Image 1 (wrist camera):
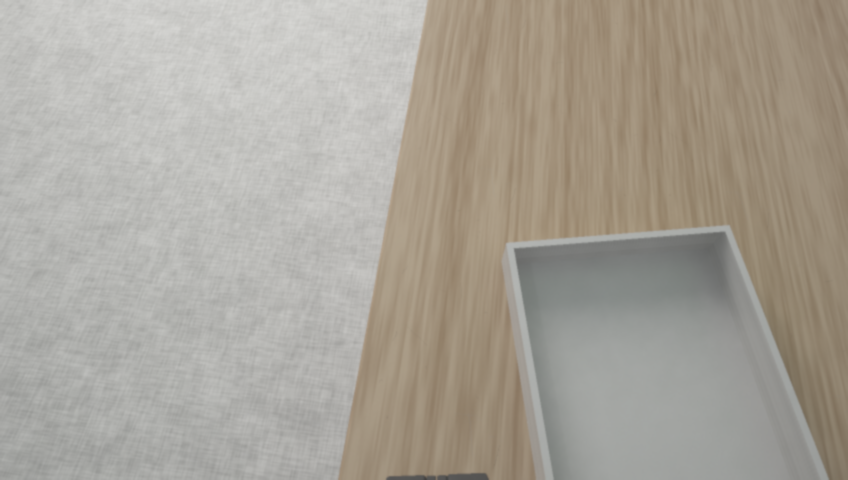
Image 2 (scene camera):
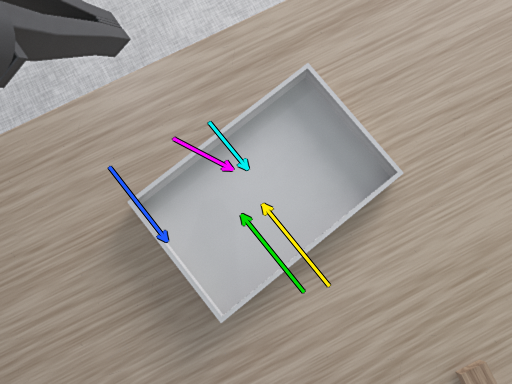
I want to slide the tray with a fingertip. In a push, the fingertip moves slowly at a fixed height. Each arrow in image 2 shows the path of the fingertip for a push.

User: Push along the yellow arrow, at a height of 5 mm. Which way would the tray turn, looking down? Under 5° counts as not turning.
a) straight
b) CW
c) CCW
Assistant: b
